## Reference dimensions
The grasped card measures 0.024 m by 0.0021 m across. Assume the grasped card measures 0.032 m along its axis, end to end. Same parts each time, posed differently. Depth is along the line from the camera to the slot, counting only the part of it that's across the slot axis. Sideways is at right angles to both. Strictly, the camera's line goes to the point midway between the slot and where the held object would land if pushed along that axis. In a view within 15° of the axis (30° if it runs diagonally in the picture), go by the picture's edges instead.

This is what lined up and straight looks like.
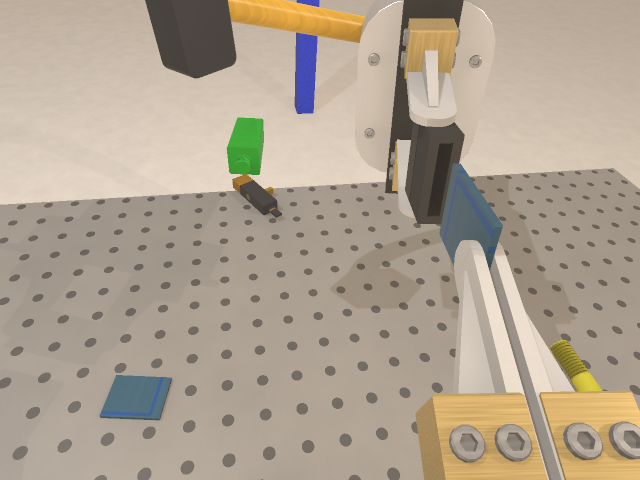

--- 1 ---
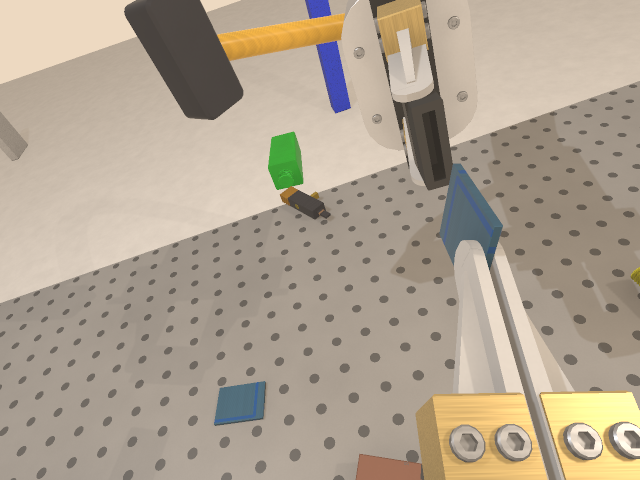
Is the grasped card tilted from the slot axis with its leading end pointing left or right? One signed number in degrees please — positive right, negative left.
0
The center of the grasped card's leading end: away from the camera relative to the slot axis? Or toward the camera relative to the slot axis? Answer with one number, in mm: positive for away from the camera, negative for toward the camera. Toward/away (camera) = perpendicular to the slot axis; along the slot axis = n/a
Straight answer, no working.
3.5
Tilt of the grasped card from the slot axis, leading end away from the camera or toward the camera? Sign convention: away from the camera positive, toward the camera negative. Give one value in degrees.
0
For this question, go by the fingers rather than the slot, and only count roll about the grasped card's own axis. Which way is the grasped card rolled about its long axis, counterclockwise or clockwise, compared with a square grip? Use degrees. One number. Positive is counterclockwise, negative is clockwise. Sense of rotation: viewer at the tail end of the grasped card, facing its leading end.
0
